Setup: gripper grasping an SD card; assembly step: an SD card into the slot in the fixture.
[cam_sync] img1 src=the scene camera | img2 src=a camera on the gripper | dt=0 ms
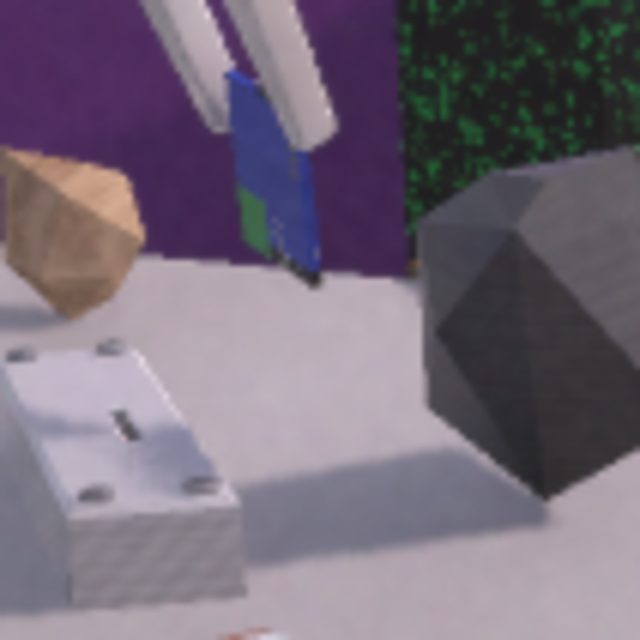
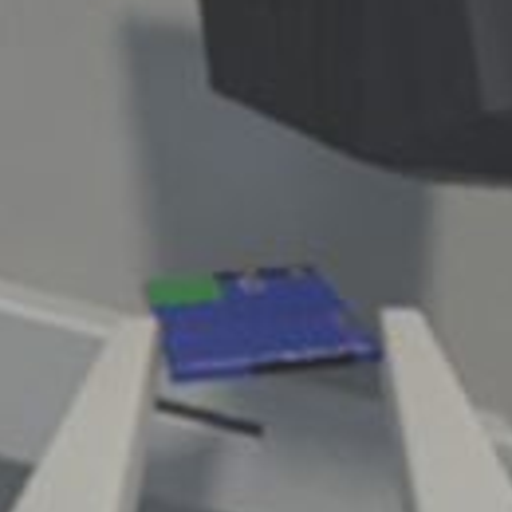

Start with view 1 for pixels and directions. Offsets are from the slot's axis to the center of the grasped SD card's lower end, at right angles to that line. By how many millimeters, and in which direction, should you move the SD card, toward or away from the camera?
4.2 mm toward the camera
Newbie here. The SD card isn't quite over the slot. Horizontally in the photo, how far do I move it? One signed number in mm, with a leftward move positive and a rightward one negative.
+28.3 mm
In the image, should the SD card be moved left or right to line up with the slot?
Left
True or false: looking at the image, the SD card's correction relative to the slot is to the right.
False
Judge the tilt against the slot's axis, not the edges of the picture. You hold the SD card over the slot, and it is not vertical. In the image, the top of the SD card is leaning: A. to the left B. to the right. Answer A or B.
A
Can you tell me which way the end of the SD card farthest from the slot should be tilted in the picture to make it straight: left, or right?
Right
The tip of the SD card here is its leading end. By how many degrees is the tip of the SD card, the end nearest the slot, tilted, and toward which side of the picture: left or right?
4° to the right
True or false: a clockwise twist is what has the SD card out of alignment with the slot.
False
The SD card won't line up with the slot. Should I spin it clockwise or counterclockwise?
Spin it 18° clockwise.
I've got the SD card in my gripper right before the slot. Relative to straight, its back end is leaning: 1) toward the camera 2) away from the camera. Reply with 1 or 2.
1
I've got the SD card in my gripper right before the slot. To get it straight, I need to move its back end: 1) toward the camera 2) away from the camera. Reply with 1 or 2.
2
